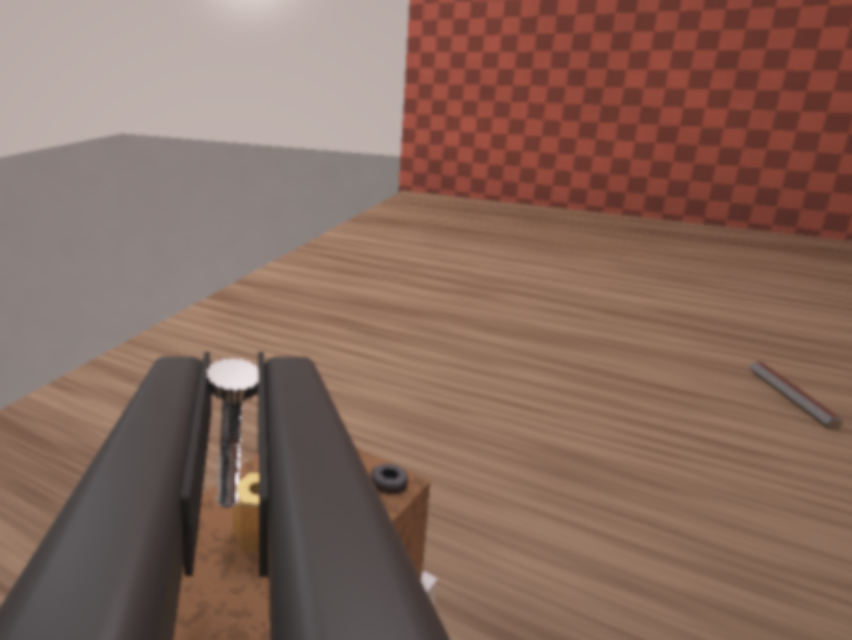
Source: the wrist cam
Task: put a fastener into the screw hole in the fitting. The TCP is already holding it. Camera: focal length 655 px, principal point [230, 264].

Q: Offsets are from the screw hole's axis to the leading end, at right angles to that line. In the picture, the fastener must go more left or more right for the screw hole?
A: More right
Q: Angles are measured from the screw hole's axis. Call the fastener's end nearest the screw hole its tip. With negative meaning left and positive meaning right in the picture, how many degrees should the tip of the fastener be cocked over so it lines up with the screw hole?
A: 4°
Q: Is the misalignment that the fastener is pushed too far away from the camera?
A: No
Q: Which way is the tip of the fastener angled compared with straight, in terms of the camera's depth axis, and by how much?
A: Away from the camera, 5°
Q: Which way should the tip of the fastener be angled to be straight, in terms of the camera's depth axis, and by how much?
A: Toward the camera, 5°
